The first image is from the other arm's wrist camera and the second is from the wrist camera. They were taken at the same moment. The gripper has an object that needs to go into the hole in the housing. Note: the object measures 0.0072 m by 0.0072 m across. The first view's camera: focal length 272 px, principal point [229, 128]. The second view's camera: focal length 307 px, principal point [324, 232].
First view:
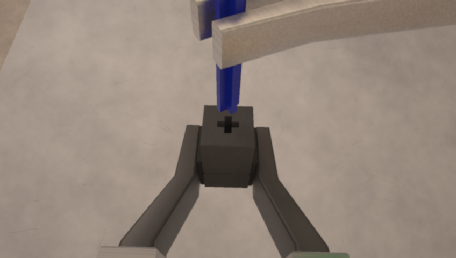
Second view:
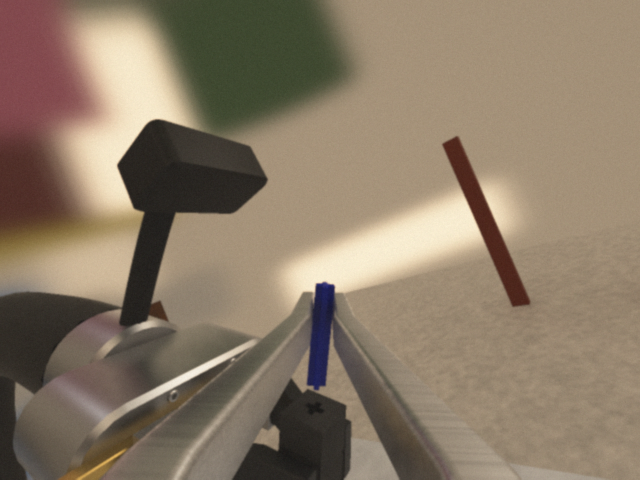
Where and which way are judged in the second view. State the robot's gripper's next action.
Roll the object 32.8 degrees clockwise, as seen from its rear end. Then guide it straight in.
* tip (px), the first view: [227, 107]
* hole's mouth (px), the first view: [228, 124]
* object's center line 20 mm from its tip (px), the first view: [229, 55]
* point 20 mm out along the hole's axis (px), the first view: [229, 82]
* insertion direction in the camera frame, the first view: [-0.02, 0.60, 0.80]
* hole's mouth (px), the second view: [314, 408]
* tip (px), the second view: [316, 385]
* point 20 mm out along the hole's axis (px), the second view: [317, 357]
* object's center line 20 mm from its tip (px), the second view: [320, 334]
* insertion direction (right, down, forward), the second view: [-0.06, 0.99, 0.10]
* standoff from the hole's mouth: 9.0 mm
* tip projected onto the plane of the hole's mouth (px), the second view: [314, 407]
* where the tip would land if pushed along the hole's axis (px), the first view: [227, 124]
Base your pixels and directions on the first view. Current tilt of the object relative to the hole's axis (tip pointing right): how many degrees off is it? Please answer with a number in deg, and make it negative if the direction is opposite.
0.0
